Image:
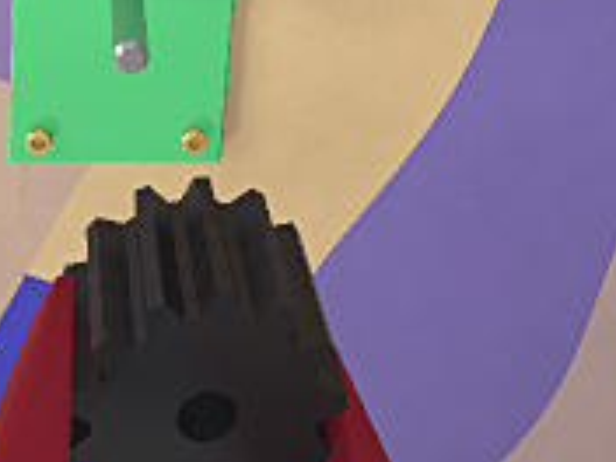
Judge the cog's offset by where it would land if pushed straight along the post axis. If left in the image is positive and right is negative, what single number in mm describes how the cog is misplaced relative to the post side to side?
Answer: -4 mm
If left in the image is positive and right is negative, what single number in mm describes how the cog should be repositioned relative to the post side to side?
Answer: +4 mm
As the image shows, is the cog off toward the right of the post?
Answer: Yes
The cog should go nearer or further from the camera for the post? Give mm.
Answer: Nearer, 1 mm.
